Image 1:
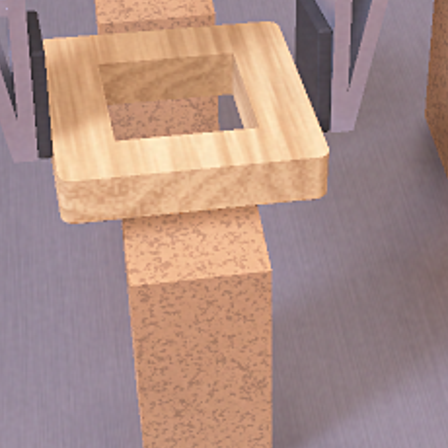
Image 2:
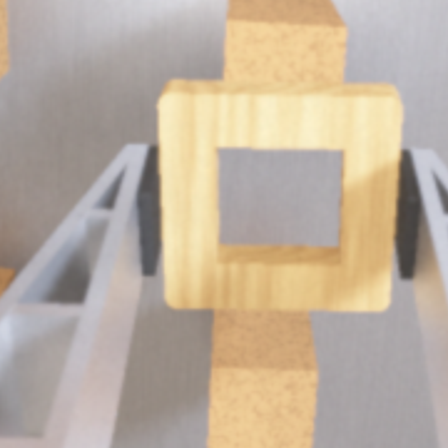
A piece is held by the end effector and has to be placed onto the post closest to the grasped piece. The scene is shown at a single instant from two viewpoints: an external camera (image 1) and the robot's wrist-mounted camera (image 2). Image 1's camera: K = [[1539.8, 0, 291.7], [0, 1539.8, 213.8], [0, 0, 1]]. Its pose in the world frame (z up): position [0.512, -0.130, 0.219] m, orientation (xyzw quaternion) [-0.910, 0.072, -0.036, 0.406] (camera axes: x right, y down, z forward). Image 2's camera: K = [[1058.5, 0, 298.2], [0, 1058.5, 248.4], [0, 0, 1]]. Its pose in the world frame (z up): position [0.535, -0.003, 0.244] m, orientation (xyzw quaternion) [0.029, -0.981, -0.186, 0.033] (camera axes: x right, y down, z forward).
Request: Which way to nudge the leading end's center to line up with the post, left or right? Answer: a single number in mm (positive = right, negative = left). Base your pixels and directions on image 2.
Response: 3
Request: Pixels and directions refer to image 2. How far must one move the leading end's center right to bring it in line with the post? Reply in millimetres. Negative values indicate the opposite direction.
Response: 3
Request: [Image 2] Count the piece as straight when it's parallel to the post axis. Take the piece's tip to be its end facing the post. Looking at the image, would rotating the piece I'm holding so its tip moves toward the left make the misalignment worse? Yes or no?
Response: No
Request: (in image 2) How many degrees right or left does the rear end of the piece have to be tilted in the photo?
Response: 3.1° right.
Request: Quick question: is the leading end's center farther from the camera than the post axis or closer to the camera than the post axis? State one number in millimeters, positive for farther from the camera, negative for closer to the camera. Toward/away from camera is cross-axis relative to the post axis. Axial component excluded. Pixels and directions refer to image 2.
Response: 18
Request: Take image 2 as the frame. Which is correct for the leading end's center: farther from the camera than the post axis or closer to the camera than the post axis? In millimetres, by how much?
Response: 18 mm farther
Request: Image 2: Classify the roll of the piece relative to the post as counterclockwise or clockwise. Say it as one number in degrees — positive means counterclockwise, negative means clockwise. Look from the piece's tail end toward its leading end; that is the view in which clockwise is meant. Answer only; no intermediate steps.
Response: 2.9
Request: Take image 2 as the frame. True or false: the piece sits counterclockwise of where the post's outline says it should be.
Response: True.
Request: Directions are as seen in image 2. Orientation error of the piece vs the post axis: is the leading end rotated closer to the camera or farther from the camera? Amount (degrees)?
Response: 3.9° closer
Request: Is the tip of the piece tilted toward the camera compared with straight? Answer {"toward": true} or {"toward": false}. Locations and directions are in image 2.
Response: {"toward": true}
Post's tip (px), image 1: (193, 230)
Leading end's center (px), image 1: (177, 137)
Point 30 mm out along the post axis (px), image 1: (185, 65)
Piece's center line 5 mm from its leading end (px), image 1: (176, 109)
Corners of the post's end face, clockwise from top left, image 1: (118, 193), (251, 179), (271, 270), (130, 286)
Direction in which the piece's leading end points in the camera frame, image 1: [-0.03, 0.80, 0.60]
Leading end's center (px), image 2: (279, 190)
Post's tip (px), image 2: (283, 83)
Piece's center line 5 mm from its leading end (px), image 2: (279, 201)
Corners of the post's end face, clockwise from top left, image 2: (226, 20), (347, 27), (337, 144), (221, 138)
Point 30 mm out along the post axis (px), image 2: (292, 130)
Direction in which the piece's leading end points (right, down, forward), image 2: [-0.01, -0.44, 0.90]
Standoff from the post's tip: 3 mm
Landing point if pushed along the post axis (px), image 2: (278, 184)
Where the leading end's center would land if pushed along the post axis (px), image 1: (178, 153)
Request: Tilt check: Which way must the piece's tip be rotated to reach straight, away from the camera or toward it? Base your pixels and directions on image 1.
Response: The tip must be rotated 4.6° away from the camera.
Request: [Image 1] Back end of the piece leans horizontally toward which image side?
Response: Right
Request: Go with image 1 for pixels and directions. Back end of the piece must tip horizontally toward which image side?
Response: Left
